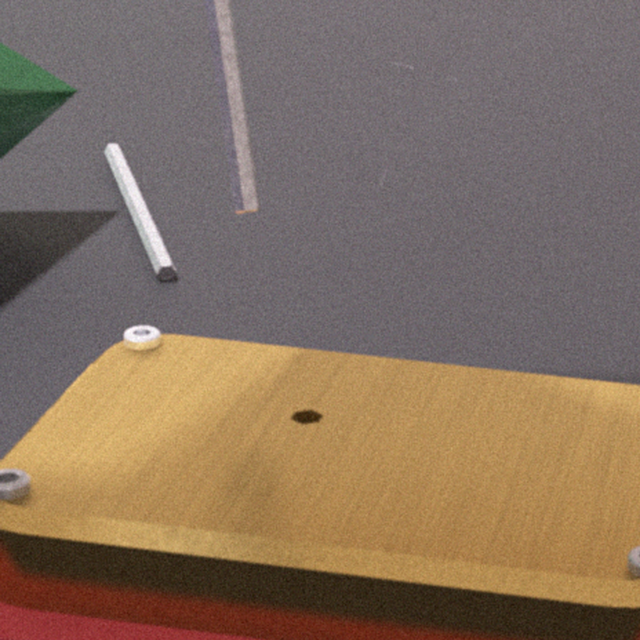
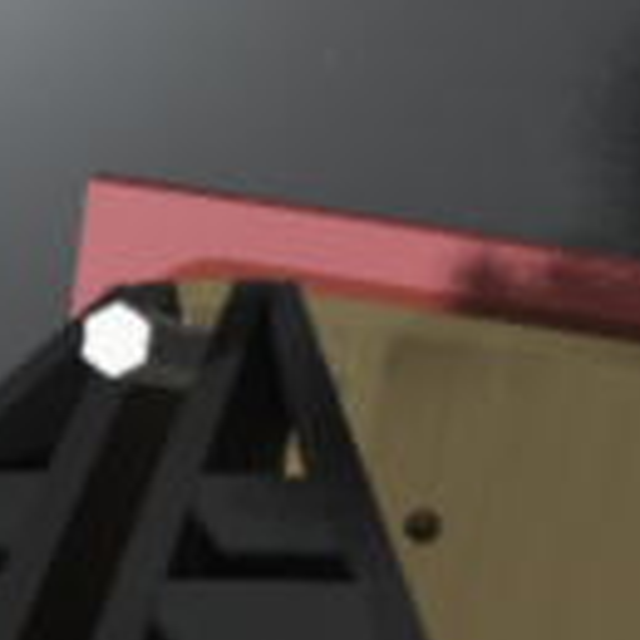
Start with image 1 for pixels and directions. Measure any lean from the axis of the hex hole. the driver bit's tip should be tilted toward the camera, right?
no
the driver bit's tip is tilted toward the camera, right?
yes
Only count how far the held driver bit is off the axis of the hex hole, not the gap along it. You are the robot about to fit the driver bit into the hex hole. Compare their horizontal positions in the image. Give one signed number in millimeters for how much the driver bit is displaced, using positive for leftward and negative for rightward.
+6.6 mm
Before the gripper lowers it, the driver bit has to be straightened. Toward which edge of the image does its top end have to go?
Right
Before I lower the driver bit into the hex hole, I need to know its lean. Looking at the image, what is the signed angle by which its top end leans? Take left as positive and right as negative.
7°
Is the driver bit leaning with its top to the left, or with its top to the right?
Top to the left
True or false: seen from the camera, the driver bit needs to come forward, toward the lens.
True
